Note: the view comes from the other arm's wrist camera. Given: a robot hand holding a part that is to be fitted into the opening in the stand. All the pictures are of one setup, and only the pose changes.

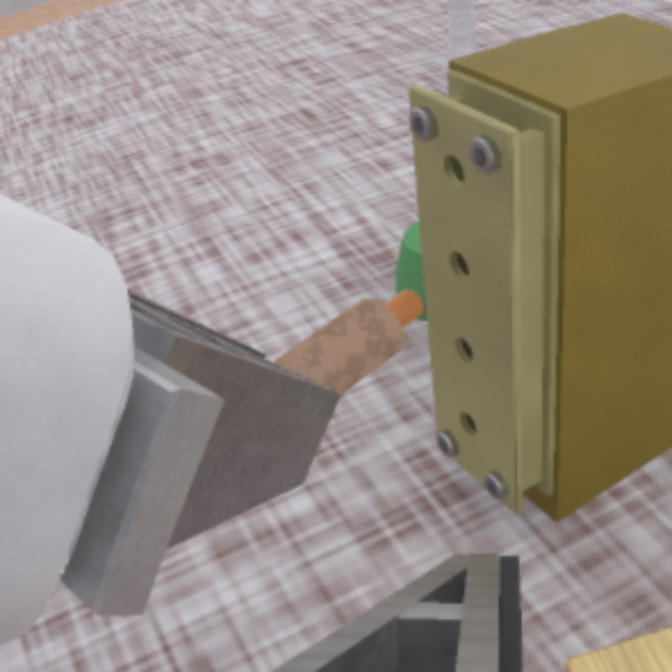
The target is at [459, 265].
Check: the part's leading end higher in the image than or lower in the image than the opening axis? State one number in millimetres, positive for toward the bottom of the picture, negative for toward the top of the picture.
2.4
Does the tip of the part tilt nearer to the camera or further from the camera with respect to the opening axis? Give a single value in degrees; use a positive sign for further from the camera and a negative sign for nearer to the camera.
11
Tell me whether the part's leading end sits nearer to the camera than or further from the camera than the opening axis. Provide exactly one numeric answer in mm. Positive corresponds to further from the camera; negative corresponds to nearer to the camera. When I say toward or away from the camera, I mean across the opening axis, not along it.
1.7
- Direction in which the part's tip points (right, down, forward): [0.60, -0.56, 0.57]

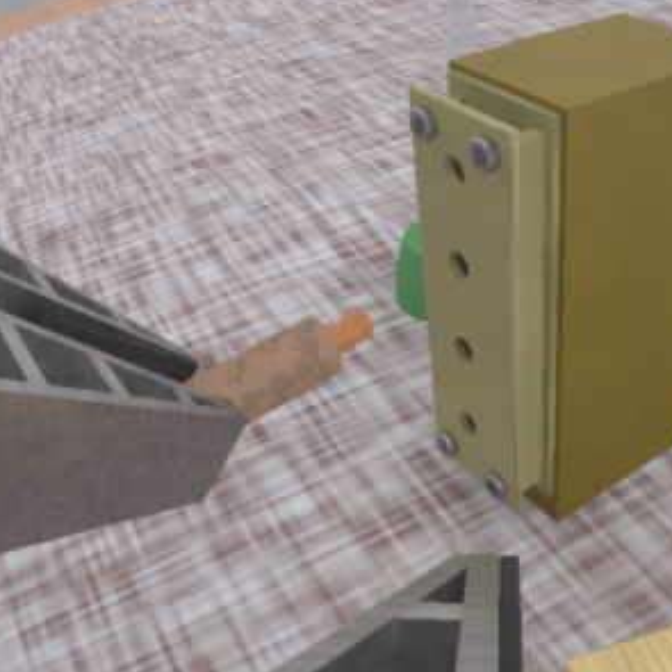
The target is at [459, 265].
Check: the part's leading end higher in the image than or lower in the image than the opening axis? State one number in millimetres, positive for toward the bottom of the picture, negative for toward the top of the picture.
2.2
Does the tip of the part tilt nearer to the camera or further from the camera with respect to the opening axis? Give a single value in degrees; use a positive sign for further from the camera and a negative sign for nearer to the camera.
1
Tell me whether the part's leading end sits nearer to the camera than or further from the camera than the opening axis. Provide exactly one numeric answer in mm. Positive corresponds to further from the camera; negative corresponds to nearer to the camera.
1.4
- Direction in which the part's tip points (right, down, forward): [0.75, -0.48, 0.45]

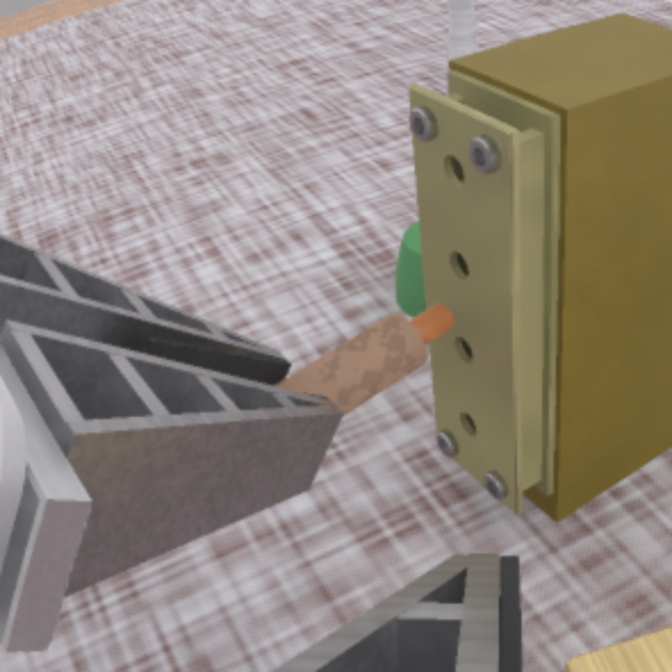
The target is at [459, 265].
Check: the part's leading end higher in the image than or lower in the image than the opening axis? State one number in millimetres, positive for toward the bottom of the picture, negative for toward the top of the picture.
7.2
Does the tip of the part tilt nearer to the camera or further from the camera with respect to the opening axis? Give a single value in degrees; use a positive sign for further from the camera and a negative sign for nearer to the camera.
-4
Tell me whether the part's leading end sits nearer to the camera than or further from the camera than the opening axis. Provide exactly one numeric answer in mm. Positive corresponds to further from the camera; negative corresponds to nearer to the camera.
6.2
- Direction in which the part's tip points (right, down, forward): [0.76, -0.54, 0.37]

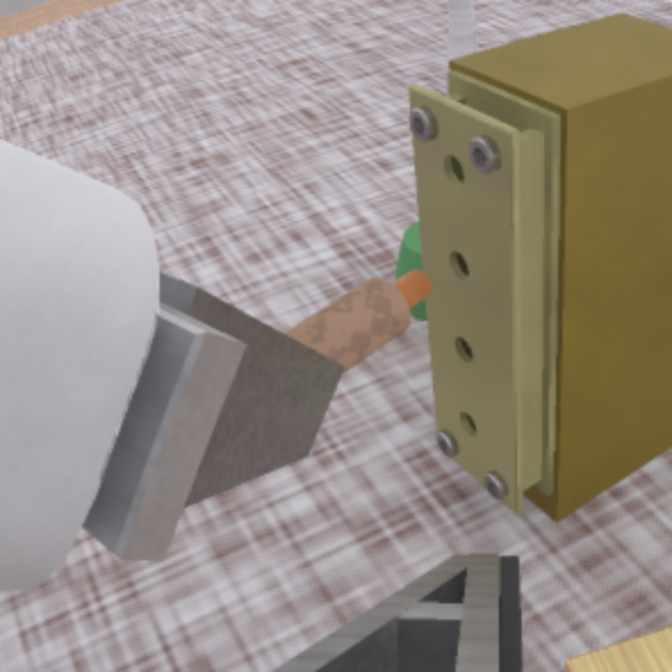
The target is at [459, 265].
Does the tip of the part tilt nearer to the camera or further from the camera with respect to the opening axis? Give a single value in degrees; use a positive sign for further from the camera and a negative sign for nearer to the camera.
9
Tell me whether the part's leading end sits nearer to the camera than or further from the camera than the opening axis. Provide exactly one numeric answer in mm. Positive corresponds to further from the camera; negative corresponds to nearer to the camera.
1.4
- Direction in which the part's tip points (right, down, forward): [0.63, -0.55, 0.55]

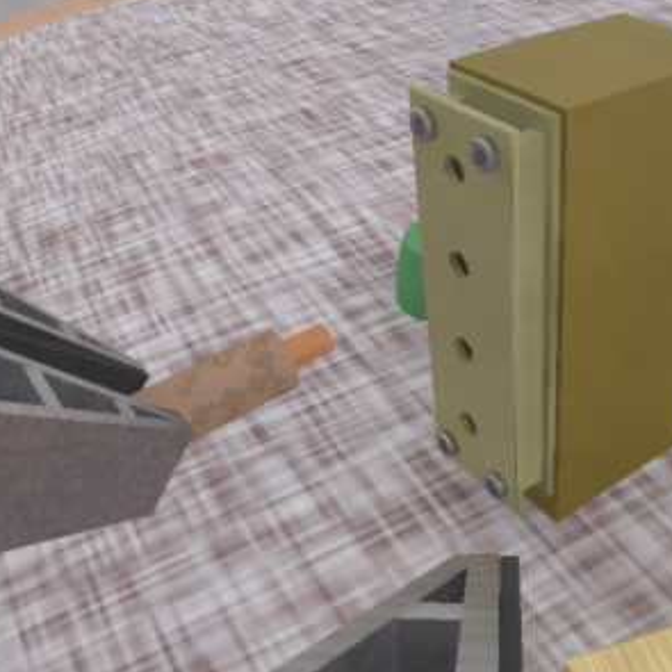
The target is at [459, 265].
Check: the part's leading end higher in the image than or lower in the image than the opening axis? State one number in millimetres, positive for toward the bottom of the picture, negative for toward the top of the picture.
1.3
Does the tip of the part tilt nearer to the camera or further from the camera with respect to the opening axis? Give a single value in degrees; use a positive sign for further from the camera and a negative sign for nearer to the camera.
0
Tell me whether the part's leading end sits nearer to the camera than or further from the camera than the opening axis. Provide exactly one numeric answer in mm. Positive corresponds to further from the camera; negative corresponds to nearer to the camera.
-0.6
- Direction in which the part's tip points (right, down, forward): [0.77, -0.46, 0.45]

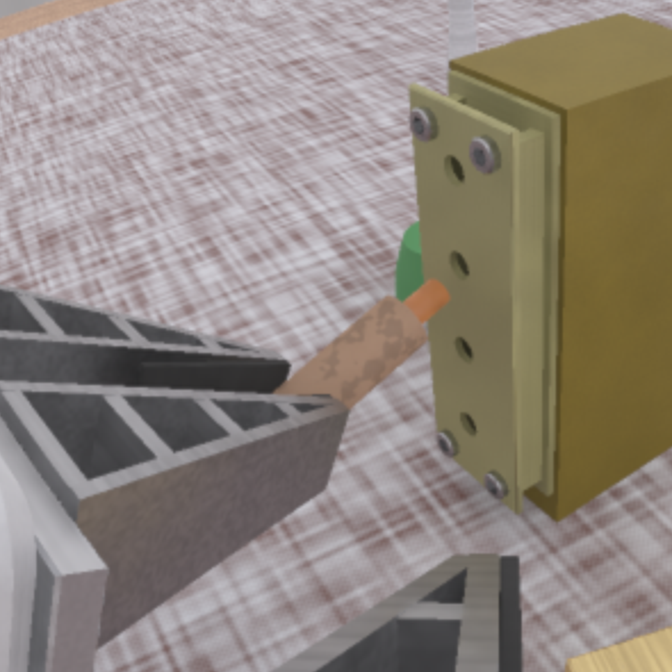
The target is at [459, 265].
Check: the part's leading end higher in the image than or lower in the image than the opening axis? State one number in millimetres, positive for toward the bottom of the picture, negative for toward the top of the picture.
2.5
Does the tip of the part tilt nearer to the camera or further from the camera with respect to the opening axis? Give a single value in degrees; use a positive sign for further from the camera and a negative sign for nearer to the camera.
-7
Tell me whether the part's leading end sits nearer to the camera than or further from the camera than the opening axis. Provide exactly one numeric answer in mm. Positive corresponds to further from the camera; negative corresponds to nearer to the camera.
2.4
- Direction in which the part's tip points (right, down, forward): [0.69, -0.66, 0.28]

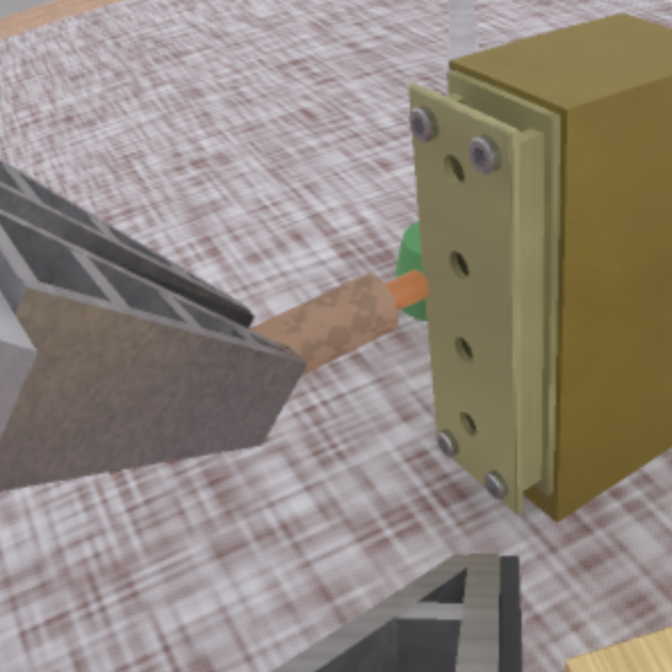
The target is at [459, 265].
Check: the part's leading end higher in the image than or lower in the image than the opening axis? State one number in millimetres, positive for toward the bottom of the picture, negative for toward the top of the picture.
0.0
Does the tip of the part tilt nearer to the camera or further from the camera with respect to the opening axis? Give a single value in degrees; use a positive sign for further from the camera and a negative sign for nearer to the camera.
0
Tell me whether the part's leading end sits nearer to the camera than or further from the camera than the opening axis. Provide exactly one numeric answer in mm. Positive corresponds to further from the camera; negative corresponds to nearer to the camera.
0.0
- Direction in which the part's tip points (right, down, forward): [0.77, -0.46, 0.45]

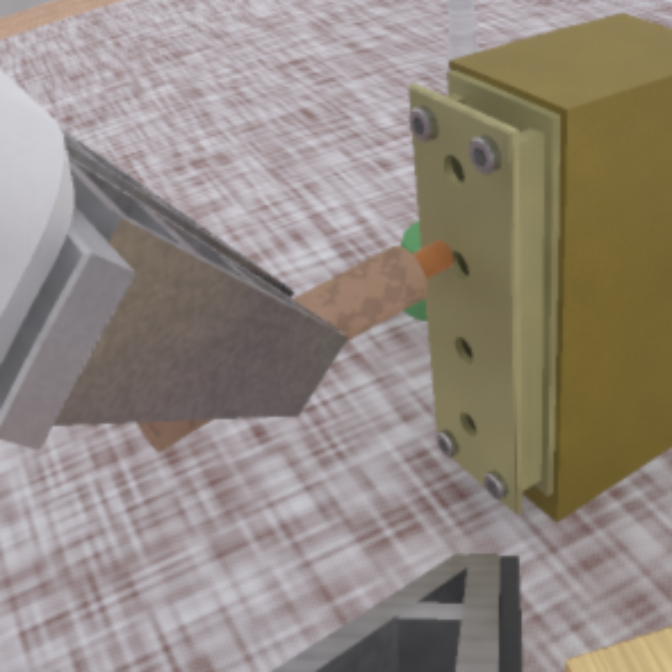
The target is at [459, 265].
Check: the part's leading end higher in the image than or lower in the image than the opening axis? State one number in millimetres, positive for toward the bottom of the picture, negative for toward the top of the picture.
-3.2
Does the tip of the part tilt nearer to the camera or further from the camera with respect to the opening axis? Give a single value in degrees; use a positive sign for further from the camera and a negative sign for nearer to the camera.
1
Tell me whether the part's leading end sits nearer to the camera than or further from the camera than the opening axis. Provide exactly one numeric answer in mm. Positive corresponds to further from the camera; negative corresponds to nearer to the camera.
2.4
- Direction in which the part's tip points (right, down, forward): [0.74, -0.51, 0.44]
